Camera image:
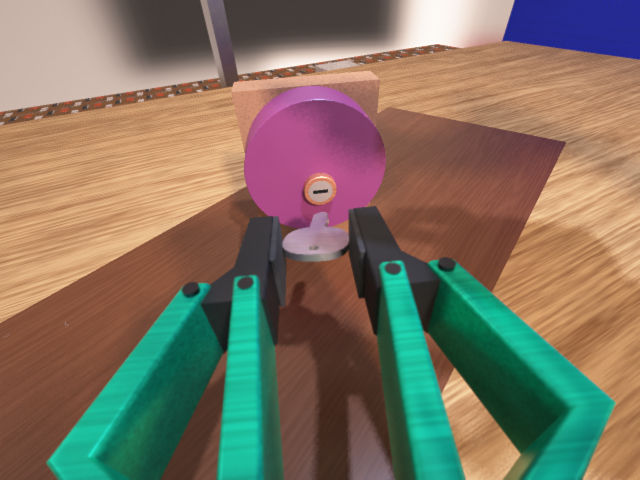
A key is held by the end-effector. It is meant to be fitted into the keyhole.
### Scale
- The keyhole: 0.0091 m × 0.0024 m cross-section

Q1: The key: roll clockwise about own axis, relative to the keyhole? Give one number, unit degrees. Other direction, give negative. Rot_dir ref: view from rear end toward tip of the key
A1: -1
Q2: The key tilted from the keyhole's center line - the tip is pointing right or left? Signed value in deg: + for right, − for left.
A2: 9
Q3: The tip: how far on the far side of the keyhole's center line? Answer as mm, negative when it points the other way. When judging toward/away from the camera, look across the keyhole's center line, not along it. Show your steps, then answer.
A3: Tip at (323, 213), keyhole at (320, 191)
Gap along the axis ≈ 32.0 mm
Pushed straight in, it lands at (314, 181)
Its miss has a component of 11.0 px to the near side
Scale that way ≈ 1.45 px/mm
Offset = 11.0 / 1.45 = 7.6 mm
Answer: -7.6
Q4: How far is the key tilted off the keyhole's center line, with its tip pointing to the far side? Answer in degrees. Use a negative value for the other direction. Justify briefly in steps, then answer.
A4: Tip at (323, 213)
30 mm back along its center line: (317, 238)
If it were straight, that would be at (333, 254)
The difference has a component of 16.9 px to the near side
At about 1.73 px/mm, that's 16.9 / 1.73 = 9.8 mm
Its rear end leans asin(9.8 / 30) = 19° that way, so its tip points to the far side
Answer: 19
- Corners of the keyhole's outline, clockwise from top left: (313, 190), (328, 189), (328, 192), (313, 194)
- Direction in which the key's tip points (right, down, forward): [0.09, -0.42, 0.90]
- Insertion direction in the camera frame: [-0.14, -0.65, 0.74]
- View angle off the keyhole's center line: 33°
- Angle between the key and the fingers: 16°
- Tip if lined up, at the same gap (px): (329, 224)
